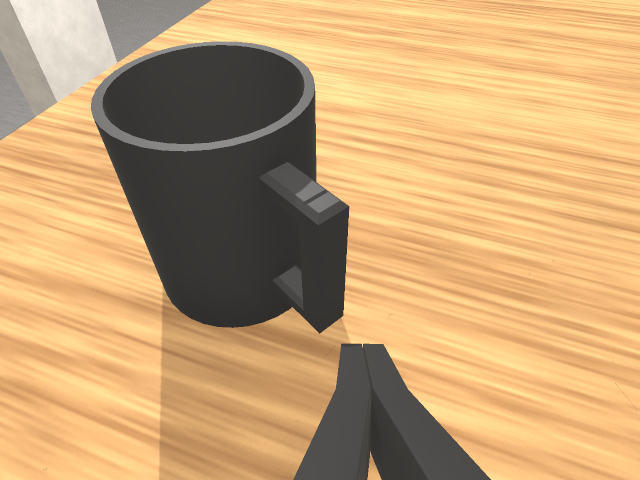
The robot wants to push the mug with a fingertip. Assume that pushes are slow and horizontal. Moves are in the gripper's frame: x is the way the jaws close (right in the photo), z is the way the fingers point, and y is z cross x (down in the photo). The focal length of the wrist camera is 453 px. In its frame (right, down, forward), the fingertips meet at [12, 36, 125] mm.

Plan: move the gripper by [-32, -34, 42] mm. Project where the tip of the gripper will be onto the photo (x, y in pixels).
[264, 231]

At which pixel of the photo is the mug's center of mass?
[237, 208]

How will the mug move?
It slides along with almost no turn.

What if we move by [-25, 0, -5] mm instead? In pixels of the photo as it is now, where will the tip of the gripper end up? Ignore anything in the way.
[271, 377]

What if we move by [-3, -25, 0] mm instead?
[352, 282]
